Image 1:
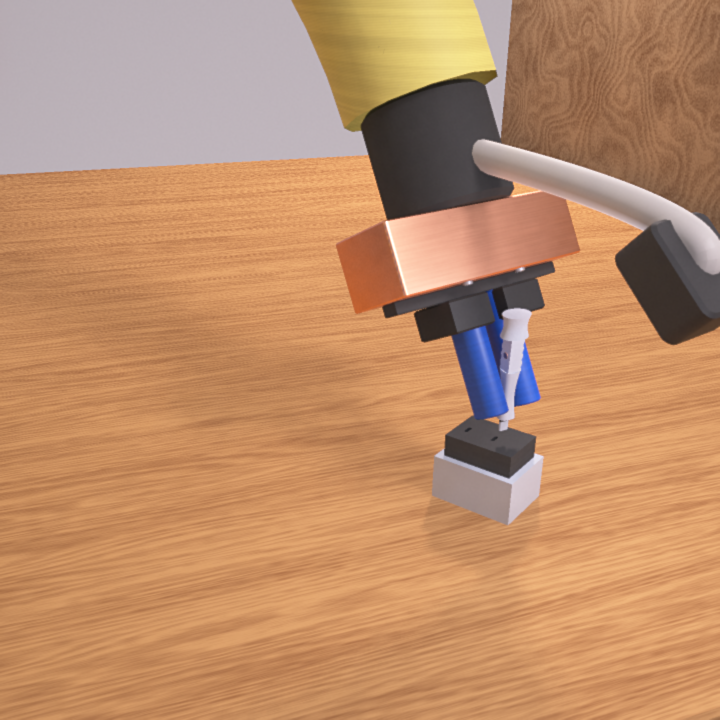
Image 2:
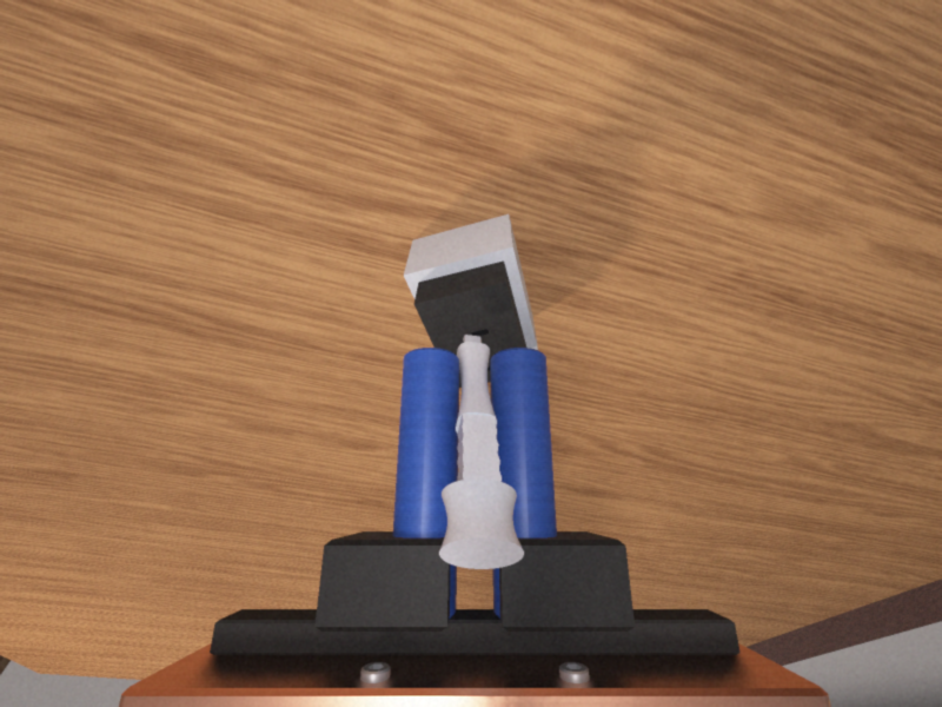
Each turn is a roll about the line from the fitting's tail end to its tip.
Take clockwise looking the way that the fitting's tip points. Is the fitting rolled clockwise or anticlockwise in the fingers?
Clockwise
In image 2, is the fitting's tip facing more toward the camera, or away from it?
Away
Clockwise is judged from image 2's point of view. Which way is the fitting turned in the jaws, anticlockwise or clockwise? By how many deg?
10.0° clockwise
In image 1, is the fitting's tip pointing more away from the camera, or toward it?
Away
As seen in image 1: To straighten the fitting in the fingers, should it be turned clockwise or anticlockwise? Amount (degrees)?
10.0° anticlockwise
